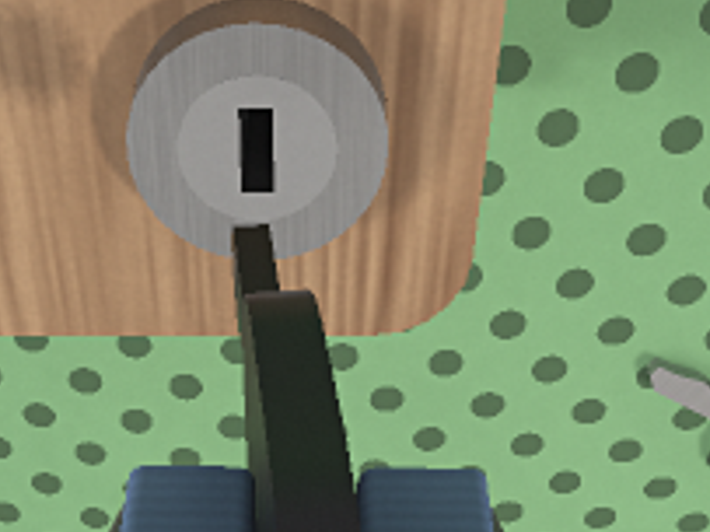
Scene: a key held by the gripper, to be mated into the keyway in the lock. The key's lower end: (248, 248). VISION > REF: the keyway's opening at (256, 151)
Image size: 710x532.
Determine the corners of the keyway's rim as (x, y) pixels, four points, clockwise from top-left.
(238, 107), (273, 107), (274, 192), (241, 192)
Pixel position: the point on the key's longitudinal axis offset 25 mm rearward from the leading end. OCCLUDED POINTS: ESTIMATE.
(283, 483)
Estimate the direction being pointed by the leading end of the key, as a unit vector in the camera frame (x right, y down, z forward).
[-0.07, -0.71, 0.70]
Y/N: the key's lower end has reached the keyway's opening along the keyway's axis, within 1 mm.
no
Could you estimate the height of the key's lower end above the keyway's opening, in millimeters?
17.8 mm
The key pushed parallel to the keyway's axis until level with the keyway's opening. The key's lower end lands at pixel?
(257, 126)
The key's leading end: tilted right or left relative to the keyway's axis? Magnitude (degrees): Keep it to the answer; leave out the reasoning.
left, 7°
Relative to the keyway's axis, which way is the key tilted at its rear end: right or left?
right
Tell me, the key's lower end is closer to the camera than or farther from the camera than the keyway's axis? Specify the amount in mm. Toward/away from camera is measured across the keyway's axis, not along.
closer, 2.3 mm
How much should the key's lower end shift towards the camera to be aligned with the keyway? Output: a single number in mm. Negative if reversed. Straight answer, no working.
-2.3
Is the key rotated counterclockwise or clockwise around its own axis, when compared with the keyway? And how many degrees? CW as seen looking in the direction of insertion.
0°
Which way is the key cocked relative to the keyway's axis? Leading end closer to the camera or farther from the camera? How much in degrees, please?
farther, 1°
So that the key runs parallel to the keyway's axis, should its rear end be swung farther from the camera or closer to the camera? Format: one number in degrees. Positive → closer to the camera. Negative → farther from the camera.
-1
